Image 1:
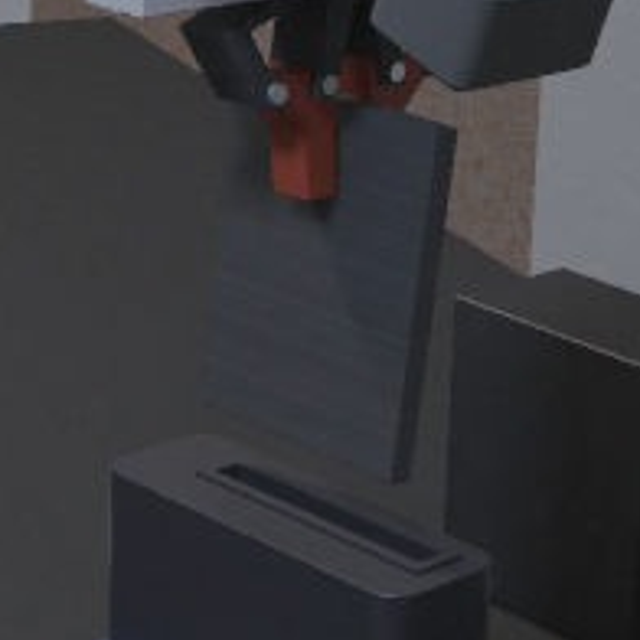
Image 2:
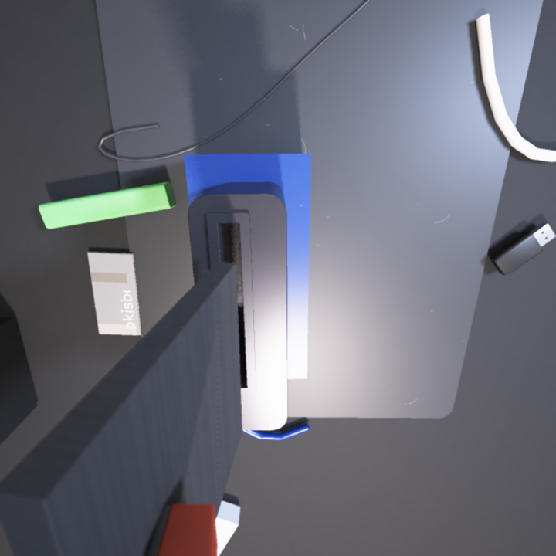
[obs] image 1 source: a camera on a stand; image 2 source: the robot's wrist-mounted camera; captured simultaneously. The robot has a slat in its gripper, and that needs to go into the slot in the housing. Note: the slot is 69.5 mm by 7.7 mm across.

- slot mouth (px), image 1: [324, 510]
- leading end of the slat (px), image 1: [299, 440]
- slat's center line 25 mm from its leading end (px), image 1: [312, 337]
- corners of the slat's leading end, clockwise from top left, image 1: [196, 401], [215, 398], [409, 482], [390, 485]
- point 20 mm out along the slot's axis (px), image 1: [327, 430]
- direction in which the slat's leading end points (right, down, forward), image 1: [-0.13, 0.96, 0.24]
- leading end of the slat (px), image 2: [231, 353]
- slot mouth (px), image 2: [233, 312]
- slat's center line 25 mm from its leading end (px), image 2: [209, 400]
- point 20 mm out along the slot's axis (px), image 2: [226, 338]
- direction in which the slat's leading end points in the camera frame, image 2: [0.13, -0.34, 0.93]
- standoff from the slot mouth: 14.8 mm
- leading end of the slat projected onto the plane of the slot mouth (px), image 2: [235, 333]
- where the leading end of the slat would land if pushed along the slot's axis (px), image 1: [297, 498]
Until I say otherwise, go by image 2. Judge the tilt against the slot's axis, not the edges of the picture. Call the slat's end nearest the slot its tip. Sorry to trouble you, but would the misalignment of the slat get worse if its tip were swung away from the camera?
No
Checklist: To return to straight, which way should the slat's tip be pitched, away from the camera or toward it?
The tip should be pitched 2° away from the camera.
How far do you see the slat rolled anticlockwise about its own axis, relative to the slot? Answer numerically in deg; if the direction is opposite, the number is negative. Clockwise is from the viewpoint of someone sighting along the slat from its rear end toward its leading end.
-1
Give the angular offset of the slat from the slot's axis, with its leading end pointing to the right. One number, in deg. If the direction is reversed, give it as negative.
7
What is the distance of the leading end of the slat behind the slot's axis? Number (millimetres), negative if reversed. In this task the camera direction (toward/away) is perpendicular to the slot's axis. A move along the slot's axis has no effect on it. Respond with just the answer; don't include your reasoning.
8.6
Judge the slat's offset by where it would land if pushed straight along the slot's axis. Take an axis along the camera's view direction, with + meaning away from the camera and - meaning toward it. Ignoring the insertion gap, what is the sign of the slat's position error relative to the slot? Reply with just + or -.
+
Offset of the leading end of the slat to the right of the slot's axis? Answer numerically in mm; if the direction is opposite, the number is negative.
2.7
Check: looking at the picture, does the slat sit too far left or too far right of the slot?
Too far right
